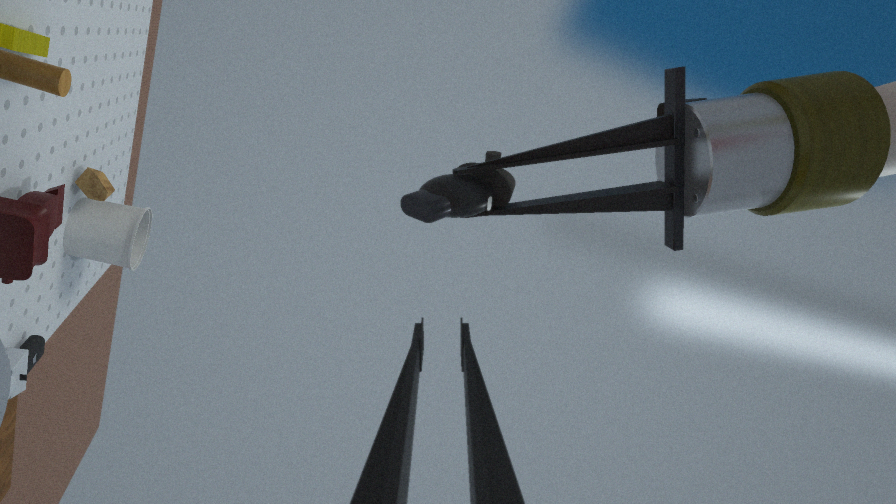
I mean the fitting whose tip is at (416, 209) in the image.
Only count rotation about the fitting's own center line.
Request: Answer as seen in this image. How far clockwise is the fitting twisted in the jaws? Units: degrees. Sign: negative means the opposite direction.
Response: 14

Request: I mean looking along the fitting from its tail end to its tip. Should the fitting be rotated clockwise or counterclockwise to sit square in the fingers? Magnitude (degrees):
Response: 14 deg clockwise

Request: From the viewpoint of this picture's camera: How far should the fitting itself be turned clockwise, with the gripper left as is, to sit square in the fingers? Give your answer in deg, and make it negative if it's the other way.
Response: -14

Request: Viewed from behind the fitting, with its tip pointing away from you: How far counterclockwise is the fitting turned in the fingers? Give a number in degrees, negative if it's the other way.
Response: 14
